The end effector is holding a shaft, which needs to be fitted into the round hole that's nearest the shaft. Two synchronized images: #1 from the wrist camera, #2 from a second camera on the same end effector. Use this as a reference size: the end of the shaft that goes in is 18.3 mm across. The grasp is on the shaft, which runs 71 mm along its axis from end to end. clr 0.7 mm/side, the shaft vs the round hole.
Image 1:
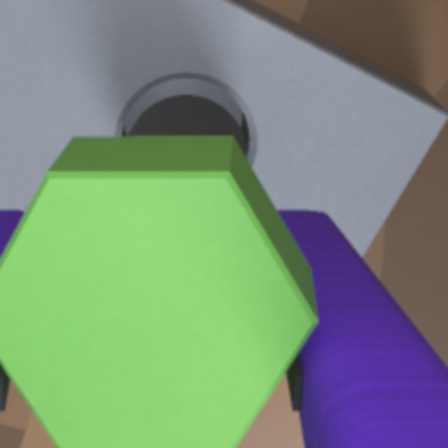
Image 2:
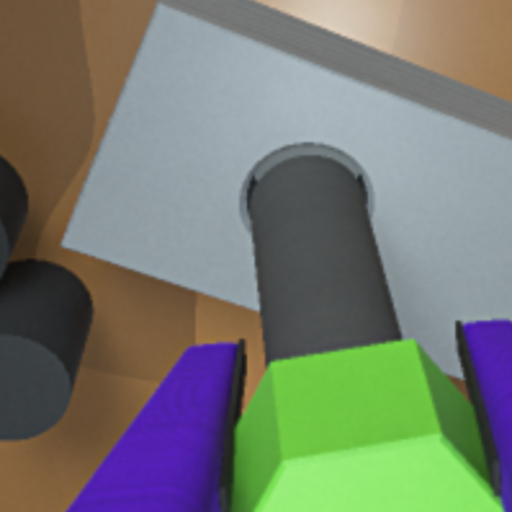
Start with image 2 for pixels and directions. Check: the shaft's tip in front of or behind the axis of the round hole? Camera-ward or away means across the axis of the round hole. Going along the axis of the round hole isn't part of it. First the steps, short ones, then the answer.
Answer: Image 2: tip at [306, 205], round hole at [307, 203]
Image 1: tip at [186, 154], round hole at [185, 143]
Let g be the gap along the axis, d the offset away from image 2's camera, and s the offset to the right in image 2
s ≈ -0.1 mm
In image 2 it looks 0.2 mm out along the axis: 0.48 g + 0.88 d = 0.2
In image 1 it looks 1.7 mm out along the axis: 0.26 g - 0.95 d - 0.17 s = 1.7
Solving: g = 2.4 mm, d = -1.1 mm
Answer: in front

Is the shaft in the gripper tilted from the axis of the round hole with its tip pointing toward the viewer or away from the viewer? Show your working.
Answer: Tip at [306, 205]
50 mm back along its center line: [347, 420]
If it were straight, that would be at [308, 407]
The difference has a component of 15.5 px away from the viewer
At about 6.76 px/mm, that's 15.5 / 6.76 = 2.3 mm
Its back end leans asin(2.3 / 50) = 3° that way, so its tip points toward the viewer
Answer: toward

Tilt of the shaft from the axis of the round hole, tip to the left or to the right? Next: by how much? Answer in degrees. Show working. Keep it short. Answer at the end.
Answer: Tip at [306, 205]
50 mm back along its center line: [347, 420]
If it were straight, that would be at [308, 407]
The difference has a component of 38.7 px to the right
At about 8.22 px/mm, that's 38.7 / 8.22 = 4.7 mm
Its back end leans asin(4.7 / 50) = 5° that way, so its tip points to the left
Answer: left, 5°
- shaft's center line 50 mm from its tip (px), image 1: [158, 254]
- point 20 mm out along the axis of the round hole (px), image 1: [190, 181]
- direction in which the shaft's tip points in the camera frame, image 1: [0.09, -0.31, 0.95]
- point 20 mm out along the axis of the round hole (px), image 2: [308, 270]
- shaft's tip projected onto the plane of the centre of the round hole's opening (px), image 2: [306, 197]
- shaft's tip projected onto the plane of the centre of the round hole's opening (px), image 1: [185, 150]
